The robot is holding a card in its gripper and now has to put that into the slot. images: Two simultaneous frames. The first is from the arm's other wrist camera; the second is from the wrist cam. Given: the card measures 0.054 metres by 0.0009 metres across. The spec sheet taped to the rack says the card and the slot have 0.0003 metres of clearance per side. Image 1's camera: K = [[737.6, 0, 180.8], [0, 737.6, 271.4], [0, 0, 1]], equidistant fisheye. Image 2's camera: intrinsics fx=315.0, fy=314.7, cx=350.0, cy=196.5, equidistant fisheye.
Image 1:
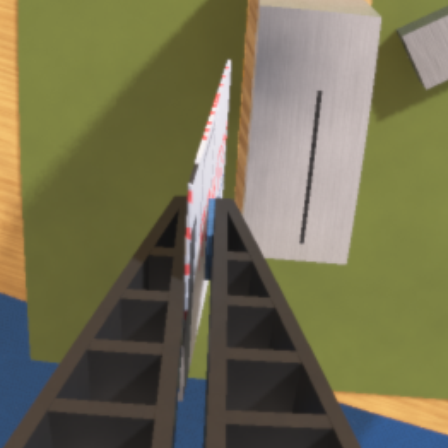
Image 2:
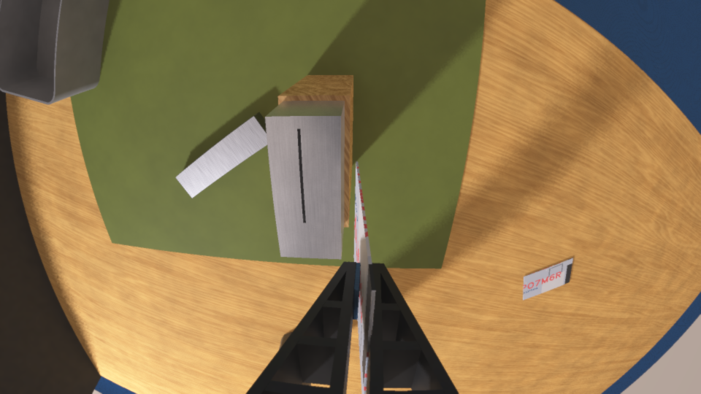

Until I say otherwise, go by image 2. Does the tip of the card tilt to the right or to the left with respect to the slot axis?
left
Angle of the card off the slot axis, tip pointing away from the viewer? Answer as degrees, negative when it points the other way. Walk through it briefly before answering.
Tip at (355, 212)
50 mm back along its center line: (361, 278)
If it were straight, that would be at (353, 283)
The difference has a component of 5.7 px toward the viewer
At about 2.0 px/mm, that's 5.7 / 2.0 = 2.8 mm
Its tail end leans asin(2.8 / 50) = 3° that way, so its tip points away from the viewer
So: +3
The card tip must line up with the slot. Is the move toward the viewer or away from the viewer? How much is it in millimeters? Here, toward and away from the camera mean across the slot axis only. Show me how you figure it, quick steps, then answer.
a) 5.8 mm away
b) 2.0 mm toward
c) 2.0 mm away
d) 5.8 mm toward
Image 2: tip at (355, 212), slot at (301, 179)
Image 1: tip at (224, 144), slot at (310, 170)
Let g be the gap along the axis, d the offset away from image 2's camera, and s the offset to the right in image 2
s ≈ 30.4 mm
In image 2 it looks 5.8 mm out along the axis: 0.46 g + 0.87 d - 0.18 s = 5.8
In image 1 it looks -12.6 mm out along the axis: 0.37 g - 0.83 d - 0.42 s = -12.6
Solving: g = 13.5 mm, d = 5.8 mm
So: d
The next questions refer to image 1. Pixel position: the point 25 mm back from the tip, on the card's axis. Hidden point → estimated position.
(215, 178)
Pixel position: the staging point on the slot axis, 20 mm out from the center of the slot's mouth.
(315, 194)
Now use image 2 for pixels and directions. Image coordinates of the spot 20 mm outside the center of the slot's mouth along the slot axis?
(294, 197)
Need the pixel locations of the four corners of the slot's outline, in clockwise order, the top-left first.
(297, 130), (300, 130), (305, 221), (303, 221)
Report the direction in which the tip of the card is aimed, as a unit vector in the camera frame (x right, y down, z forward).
[-0.03, -0.43, 0.90]
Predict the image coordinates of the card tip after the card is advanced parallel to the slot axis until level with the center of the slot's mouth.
(356, 199)
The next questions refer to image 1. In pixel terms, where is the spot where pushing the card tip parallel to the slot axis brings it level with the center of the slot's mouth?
(225, 130)
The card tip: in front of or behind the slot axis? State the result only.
in front
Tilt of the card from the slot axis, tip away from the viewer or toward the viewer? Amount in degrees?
2 deg toward
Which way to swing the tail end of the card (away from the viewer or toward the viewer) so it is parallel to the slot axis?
toward
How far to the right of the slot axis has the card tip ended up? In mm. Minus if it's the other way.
-27.0
